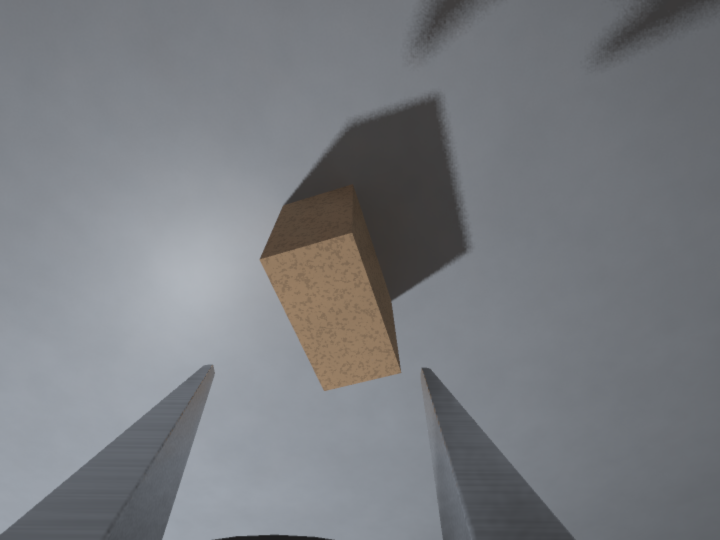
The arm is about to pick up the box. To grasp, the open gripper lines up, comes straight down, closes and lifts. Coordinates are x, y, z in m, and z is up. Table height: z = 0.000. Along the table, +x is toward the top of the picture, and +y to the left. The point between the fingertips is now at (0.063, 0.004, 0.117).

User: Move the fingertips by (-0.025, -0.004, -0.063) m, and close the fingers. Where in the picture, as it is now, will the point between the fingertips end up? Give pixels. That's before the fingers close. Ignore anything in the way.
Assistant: (339, 317)

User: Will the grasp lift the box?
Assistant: Yes.

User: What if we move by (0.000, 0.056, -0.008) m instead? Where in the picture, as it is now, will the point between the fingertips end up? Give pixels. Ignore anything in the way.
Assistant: (152, 354)

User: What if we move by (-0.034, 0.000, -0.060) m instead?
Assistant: (331, 335)
